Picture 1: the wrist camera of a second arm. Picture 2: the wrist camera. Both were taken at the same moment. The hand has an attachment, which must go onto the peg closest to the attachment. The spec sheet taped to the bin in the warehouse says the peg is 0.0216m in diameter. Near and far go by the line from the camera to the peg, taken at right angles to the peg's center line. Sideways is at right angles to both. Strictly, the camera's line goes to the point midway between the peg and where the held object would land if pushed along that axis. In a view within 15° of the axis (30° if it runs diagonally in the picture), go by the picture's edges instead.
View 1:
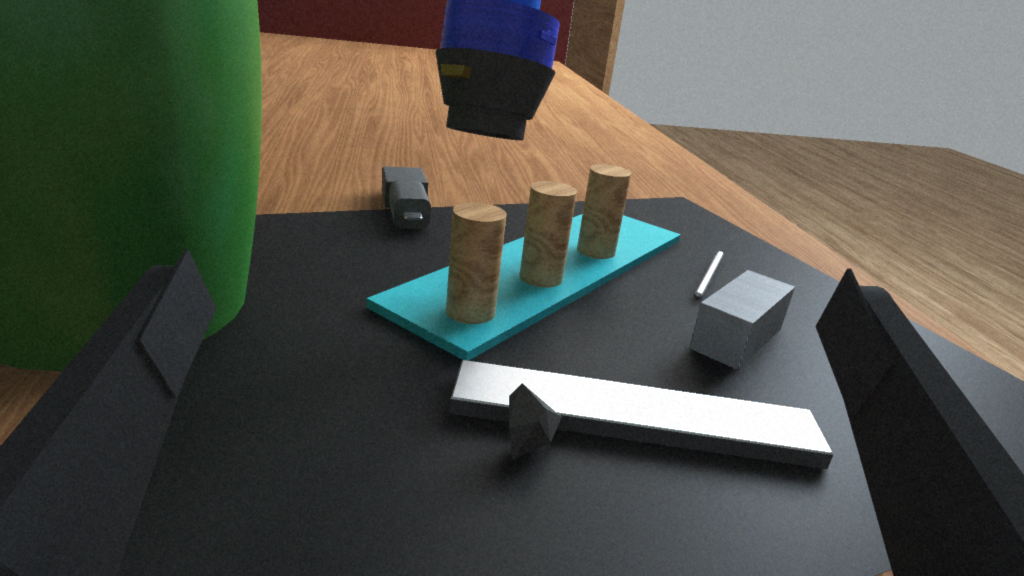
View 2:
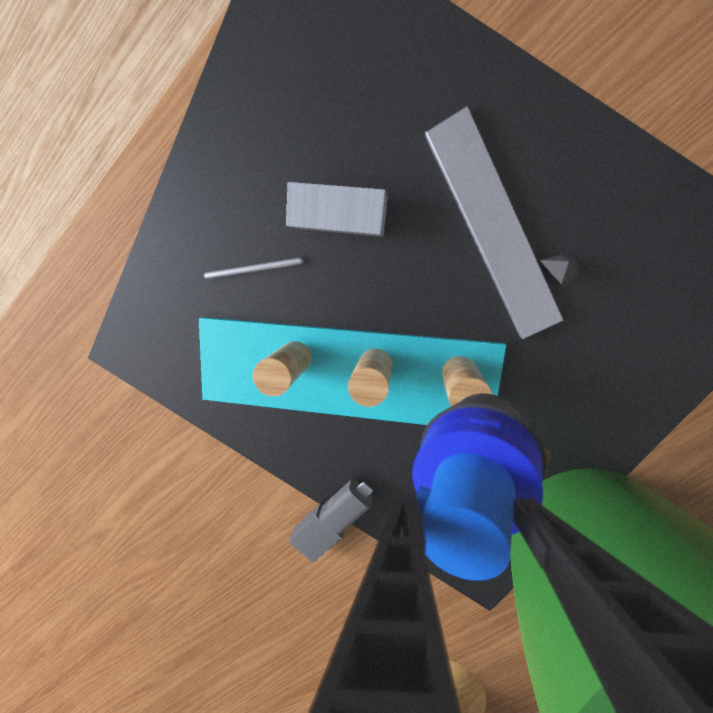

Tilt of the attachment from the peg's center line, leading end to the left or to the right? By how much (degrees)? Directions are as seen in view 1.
Left, 4°

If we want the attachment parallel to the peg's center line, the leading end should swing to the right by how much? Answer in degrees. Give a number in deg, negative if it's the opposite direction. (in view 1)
4

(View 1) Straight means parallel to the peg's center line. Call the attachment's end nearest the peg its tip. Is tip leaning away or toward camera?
toward

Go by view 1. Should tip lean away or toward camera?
away

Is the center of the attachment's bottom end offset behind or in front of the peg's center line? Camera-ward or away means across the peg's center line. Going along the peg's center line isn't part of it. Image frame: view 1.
In front

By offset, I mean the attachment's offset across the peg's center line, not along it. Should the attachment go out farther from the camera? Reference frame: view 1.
Yes
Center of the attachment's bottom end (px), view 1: [484, 133]
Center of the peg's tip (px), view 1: [479, 211]
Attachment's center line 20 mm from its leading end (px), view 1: [493, 79]
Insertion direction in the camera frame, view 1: [-0.11, 0.89, 0.44]
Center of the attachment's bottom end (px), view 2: [486, 424]
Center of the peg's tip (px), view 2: [470, 398]
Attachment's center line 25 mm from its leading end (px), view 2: [479, 456]
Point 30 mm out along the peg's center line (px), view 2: [480, 422]
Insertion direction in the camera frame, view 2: [0.14, -0.25, 0.96]
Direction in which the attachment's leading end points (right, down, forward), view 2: [0.39, -0.33, 0.86]
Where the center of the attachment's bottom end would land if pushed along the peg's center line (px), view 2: [474, 398]
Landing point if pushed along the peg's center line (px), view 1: [477, 212]

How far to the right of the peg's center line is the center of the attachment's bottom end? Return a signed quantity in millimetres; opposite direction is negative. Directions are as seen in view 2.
1.8

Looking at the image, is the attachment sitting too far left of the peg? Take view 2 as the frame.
No
